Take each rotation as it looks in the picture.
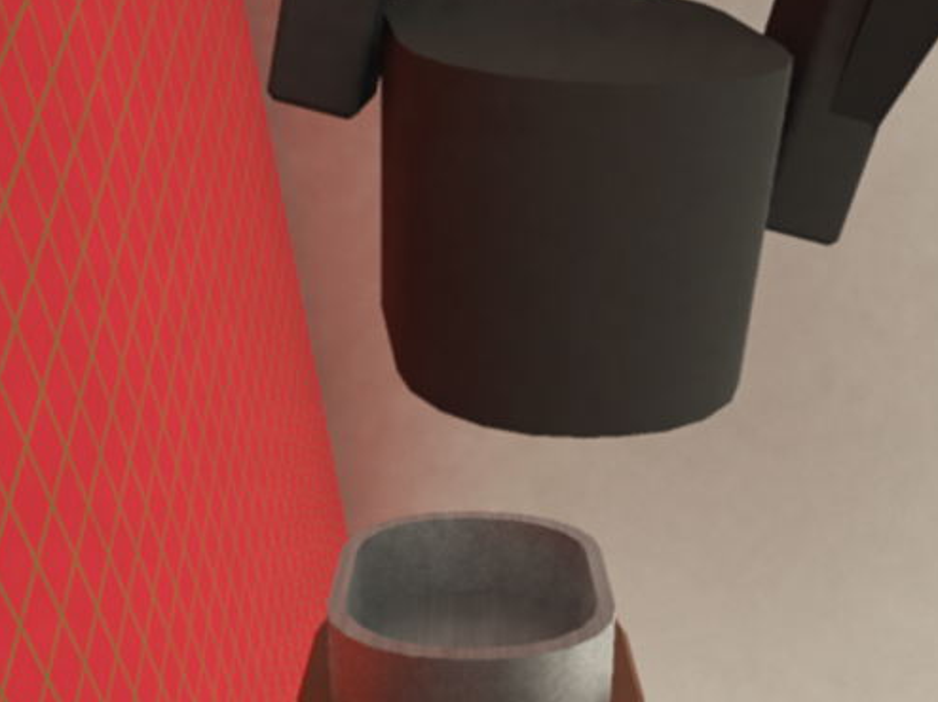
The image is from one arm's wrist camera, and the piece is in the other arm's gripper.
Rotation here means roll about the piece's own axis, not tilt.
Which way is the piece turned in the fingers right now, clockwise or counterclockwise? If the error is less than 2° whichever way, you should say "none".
Counterclockwise

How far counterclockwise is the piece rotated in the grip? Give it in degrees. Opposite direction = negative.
11
